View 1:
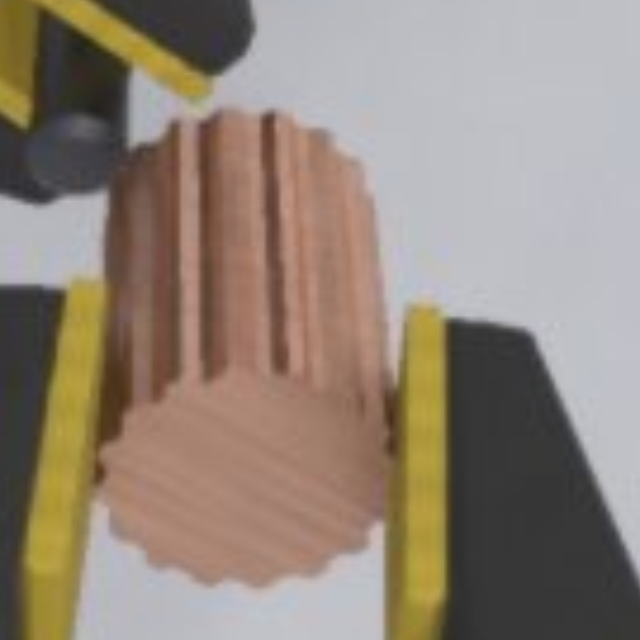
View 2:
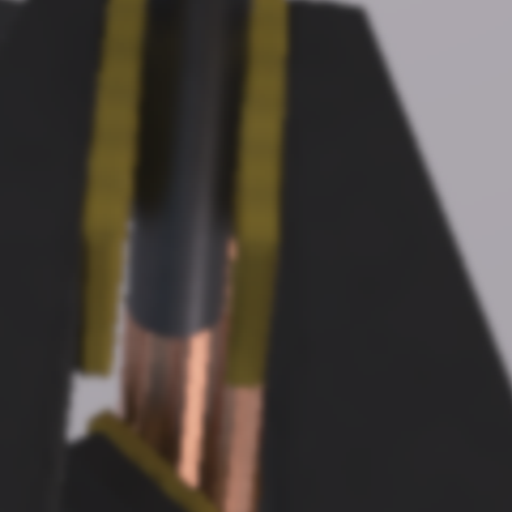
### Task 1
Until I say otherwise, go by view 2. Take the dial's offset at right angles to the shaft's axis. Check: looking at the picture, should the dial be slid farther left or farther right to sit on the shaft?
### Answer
Farther left
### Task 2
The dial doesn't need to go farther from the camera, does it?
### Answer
No, it doesn't.
